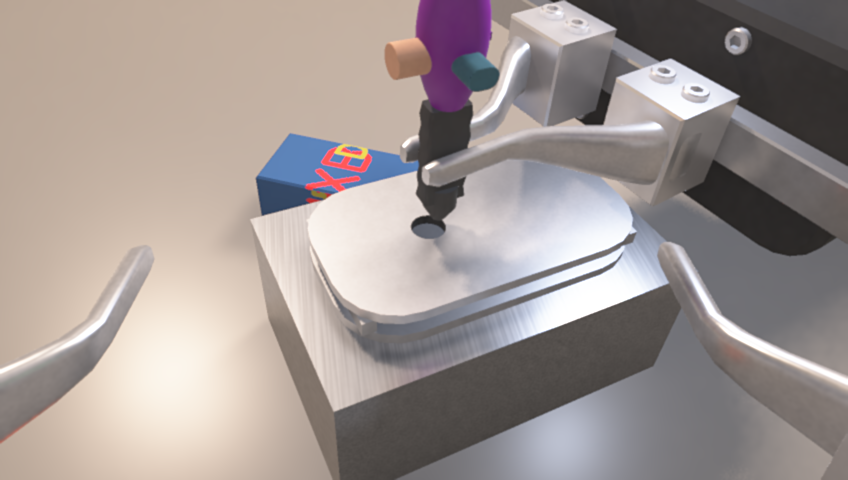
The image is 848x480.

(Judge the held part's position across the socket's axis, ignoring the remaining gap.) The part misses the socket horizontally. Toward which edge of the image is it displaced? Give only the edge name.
right
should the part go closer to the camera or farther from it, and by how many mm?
closer to the camera, 1 mm
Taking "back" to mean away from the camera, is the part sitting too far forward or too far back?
too far back
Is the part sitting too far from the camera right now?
Yes
